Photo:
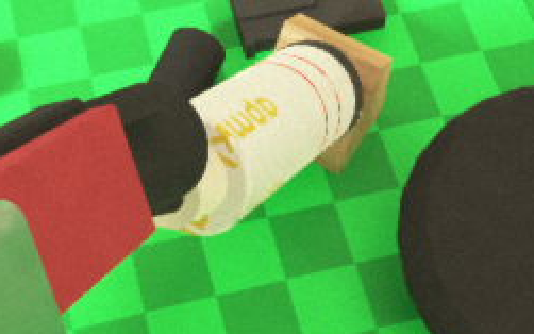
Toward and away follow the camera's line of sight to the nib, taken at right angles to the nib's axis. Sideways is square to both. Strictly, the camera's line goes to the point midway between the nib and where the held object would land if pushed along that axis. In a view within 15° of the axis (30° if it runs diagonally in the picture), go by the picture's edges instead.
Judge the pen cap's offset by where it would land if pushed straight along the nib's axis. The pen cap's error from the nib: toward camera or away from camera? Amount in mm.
Toward camera, 7.2 mm.
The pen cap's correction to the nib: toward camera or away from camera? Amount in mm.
Away from camera, 7.2 mm.
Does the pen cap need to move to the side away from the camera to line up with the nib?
Yes
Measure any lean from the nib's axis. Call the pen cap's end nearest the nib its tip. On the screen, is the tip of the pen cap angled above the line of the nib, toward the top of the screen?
No
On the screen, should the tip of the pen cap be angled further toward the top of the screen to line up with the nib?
Yes
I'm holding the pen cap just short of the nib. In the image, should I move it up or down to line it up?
down
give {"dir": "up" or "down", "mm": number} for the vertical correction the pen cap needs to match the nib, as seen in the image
{"dir": "down", "mm": 6.7}
